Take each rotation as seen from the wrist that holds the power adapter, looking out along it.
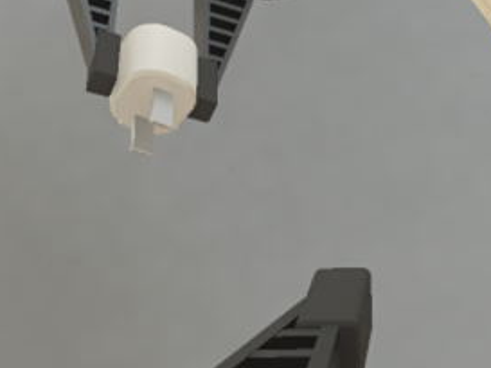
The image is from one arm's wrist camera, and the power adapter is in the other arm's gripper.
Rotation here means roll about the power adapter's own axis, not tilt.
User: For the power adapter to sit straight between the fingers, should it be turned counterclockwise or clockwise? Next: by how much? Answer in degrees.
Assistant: 9 degrees clockwise
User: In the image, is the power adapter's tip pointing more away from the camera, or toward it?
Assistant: Toward
